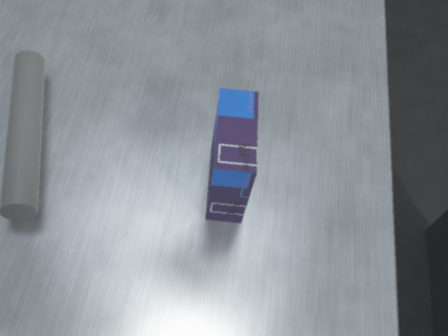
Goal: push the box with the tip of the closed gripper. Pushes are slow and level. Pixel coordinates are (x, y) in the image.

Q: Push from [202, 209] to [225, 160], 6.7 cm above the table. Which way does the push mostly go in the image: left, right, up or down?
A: up

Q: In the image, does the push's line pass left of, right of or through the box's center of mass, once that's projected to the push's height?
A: Through it

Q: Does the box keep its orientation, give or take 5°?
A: Yes
